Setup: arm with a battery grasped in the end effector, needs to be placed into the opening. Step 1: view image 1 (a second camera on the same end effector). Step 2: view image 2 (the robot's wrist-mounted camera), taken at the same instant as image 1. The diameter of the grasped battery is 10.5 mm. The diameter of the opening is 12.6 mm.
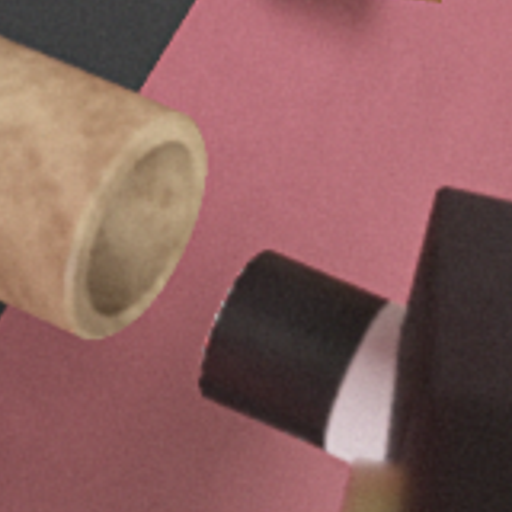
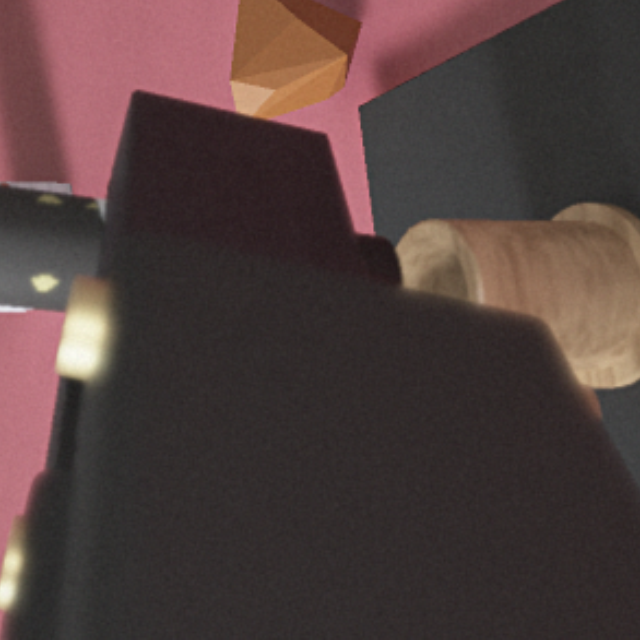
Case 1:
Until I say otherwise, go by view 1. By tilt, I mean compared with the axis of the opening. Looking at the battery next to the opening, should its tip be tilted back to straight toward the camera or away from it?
Its tip should be tilted back away from the camera.
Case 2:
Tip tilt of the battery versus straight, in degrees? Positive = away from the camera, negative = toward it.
-7°
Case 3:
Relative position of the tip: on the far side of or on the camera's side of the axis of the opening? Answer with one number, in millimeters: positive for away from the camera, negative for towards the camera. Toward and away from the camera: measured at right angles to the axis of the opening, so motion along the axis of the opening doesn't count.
0
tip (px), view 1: (233, 321)
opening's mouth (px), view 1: (142, 228)
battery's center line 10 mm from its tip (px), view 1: (373, 381)
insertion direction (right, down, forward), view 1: [-0.89, -0.37, 0.26]
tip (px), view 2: (376, 288)
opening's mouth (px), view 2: (429, 298)
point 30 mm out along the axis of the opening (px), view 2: (167, 303)
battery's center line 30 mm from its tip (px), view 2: (88, 255)
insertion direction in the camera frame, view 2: [0.90, 0.05, 0.43]
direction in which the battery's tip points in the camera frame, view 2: [0.92, 0.15, 0.36]
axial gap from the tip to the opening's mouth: 9 mm
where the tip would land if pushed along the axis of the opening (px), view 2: (447, 287)
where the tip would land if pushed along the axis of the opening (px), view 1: (121, 271)
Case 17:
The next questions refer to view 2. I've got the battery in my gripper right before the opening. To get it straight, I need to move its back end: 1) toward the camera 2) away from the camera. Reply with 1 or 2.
1
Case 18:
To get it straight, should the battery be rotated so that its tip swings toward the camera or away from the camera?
Away from the camera
